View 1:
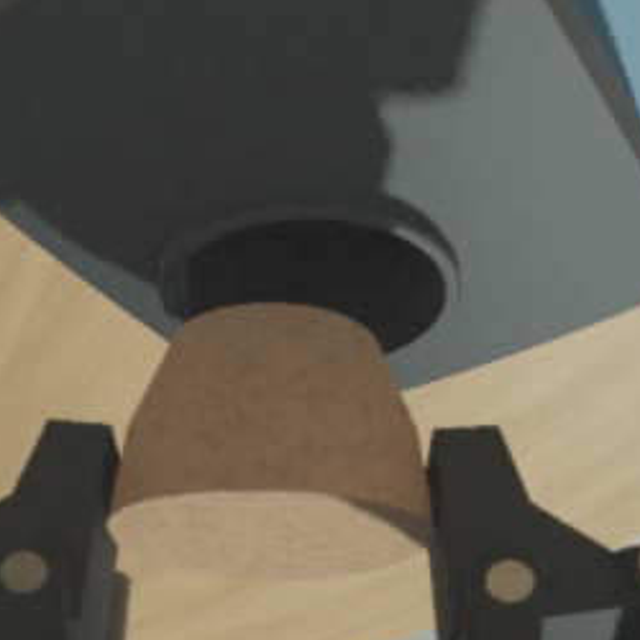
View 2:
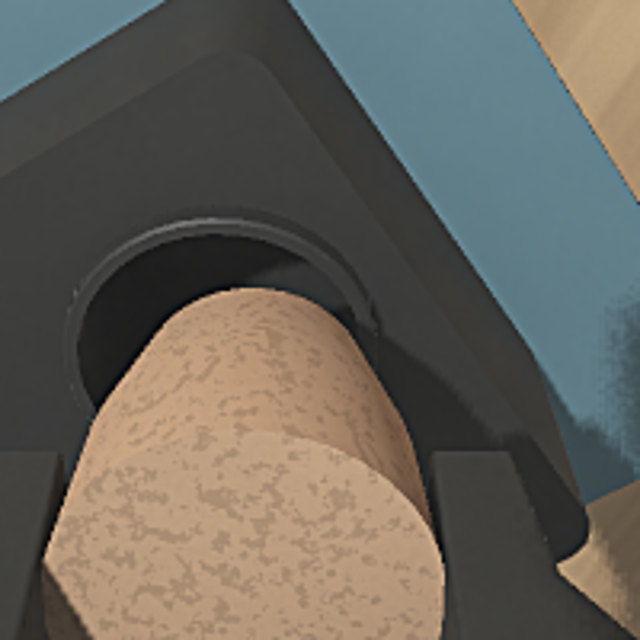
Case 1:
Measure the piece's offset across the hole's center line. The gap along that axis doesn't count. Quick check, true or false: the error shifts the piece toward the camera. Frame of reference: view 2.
True
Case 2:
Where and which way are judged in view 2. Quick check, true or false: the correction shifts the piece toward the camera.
False
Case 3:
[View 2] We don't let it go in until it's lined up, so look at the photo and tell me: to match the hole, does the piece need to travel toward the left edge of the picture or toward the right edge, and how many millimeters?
Toward the left edge, 4.1 mm
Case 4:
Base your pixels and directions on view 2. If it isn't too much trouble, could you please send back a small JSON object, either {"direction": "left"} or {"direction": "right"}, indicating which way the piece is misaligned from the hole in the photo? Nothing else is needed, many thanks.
{"direction": "right"}
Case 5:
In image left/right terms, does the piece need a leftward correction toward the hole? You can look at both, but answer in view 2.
Yes
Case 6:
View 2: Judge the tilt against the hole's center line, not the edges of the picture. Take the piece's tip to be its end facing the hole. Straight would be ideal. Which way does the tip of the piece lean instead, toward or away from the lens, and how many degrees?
Away from the lens, 2°
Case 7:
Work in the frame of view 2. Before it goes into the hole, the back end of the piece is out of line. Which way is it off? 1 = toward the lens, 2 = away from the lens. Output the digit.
1
